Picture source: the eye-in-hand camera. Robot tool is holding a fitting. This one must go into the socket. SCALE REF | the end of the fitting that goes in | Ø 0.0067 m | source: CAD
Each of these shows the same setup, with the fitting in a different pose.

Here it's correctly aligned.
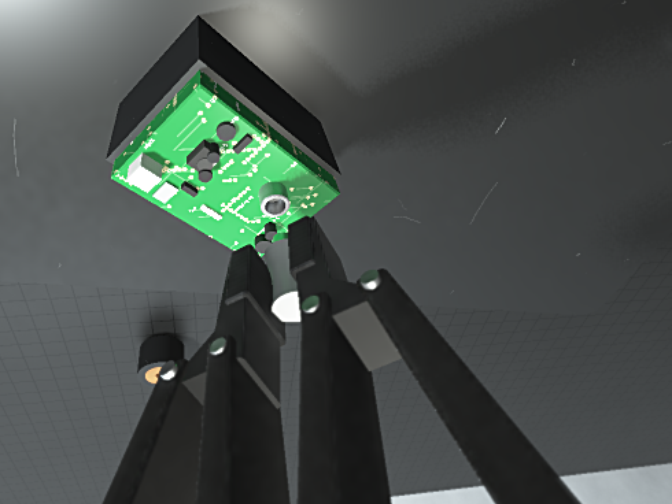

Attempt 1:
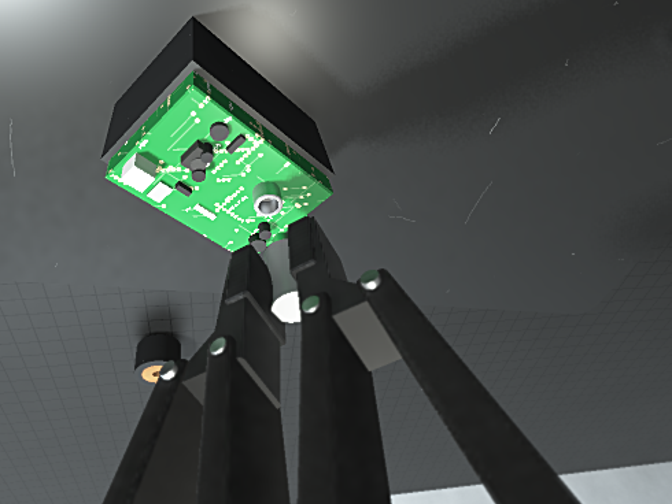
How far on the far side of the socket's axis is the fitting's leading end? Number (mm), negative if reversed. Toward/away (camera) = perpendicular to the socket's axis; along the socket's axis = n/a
-1
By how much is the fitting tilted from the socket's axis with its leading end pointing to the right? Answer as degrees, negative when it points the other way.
0.1
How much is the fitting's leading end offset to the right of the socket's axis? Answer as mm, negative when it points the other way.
2
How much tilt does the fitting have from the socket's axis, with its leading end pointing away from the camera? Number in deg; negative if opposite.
-0.1
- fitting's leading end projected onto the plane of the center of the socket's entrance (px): (274, 203)

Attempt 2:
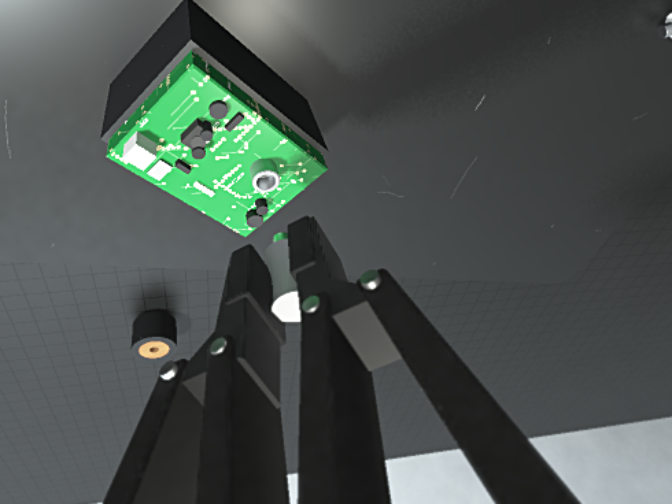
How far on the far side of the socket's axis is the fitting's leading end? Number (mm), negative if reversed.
1
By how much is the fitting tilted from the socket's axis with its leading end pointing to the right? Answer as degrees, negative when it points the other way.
1.6
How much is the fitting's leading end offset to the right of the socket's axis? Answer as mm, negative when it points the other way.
1
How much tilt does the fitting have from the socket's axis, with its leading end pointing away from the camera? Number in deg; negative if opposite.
2.6
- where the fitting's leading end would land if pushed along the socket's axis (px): (268, 184)

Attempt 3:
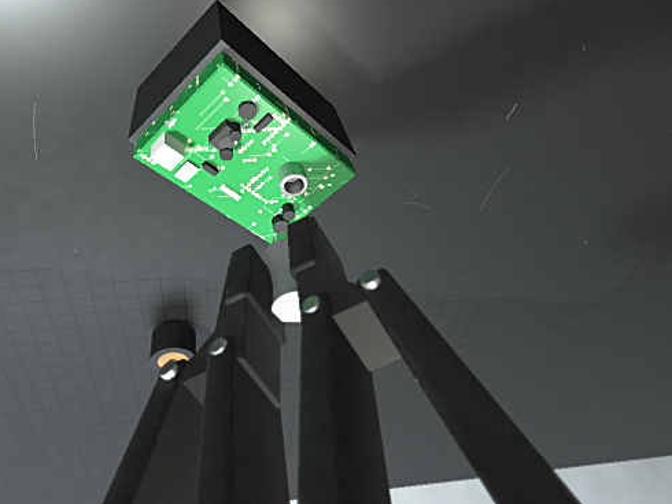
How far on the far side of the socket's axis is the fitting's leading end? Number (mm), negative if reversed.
2
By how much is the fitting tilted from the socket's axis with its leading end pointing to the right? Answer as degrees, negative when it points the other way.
0.0
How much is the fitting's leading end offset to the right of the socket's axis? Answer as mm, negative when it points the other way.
-9
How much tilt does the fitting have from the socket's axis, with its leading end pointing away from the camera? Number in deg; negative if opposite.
0.0
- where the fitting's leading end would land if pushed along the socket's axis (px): (273, 195)

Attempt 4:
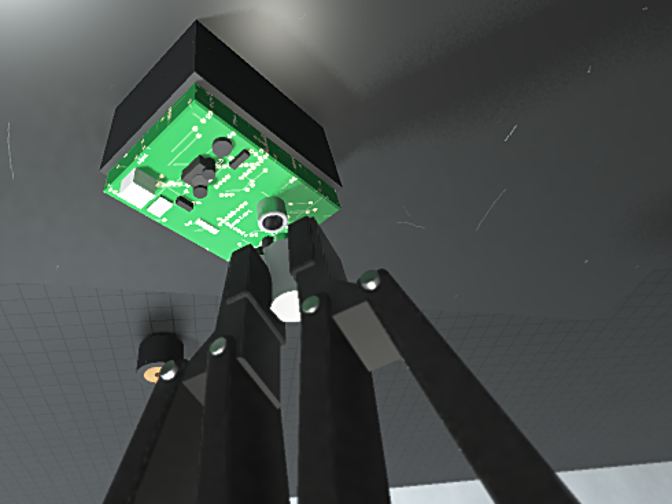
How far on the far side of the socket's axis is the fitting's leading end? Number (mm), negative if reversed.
-1
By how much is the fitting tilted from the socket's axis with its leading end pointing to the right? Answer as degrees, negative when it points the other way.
-0.5
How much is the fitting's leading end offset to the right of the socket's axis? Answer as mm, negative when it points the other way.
2
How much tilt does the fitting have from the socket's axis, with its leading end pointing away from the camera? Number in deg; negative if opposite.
2.8
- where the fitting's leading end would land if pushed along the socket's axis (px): (279, 220)
